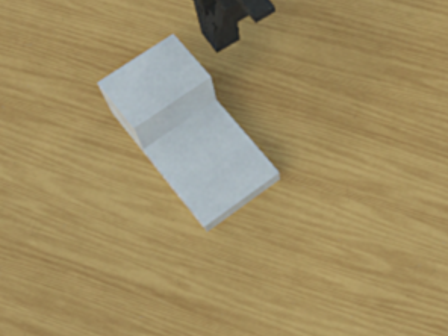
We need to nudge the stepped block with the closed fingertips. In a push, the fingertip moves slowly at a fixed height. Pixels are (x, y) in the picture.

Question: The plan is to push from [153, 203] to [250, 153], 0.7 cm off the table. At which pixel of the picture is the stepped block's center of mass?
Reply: [175, 116]

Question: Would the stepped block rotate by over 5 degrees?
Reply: Yes.
